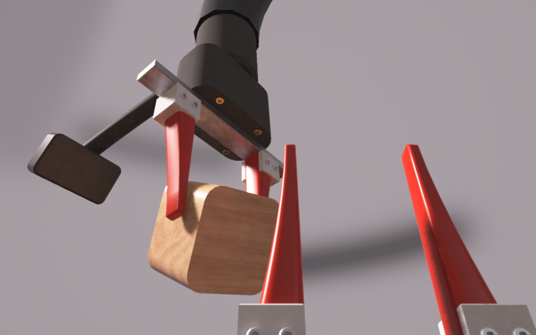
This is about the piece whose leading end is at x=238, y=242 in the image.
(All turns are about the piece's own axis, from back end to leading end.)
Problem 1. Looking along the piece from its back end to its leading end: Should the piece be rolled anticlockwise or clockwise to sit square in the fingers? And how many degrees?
anticlockwise, 15°
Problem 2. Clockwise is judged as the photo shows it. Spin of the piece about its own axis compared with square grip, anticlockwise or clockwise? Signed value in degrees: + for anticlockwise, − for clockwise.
15
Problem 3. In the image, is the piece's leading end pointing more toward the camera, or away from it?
toward
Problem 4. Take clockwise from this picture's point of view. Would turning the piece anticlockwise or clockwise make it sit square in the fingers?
clockwise
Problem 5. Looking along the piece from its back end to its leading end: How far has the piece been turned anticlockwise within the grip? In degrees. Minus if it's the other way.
-15
